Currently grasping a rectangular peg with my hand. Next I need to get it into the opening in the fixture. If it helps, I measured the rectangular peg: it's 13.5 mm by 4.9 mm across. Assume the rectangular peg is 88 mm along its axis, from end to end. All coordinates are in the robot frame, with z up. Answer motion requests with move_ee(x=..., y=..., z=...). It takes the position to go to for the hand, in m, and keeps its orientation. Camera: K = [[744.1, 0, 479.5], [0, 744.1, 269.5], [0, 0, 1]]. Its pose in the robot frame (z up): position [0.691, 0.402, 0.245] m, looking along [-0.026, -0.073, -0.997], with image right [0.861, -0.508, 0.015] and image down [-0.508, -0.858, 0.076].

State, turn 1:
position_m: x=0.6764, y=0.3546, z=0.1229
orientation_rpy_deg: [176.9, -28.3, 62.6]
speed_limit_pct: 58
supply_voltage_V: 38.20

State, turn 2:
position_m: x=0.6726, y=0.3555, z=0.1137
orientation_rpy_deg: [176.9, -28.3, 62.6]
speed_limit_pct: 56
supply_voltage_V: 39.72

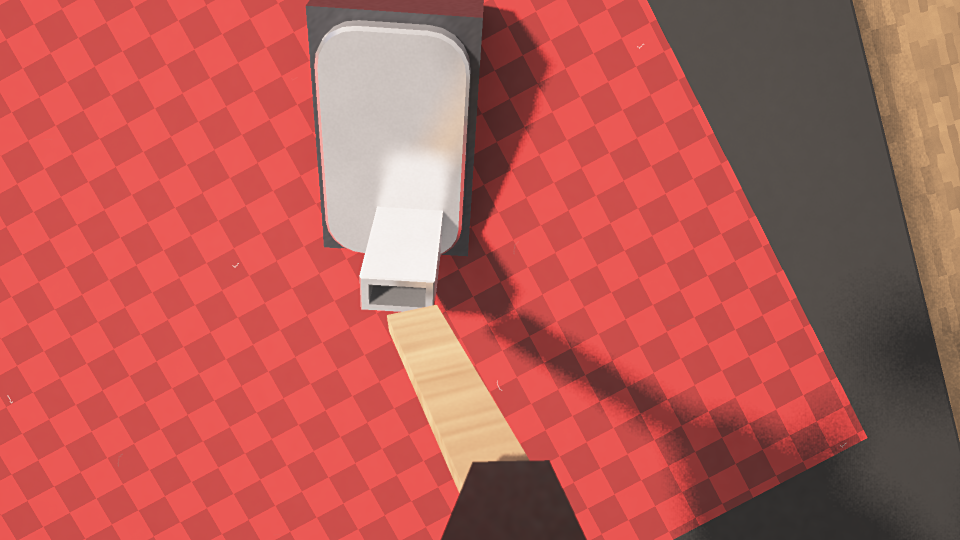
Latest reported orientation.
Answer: [176.9, -28.3, 62.6]
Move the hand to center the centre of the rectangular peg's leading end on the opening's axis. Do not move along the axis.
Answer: move_ee(x=0.6696, y=0.3598, z=0.1149)
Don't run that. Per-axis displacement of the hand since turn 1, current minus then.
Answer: x=-0.0038, y=0.0009, z=-0.0092
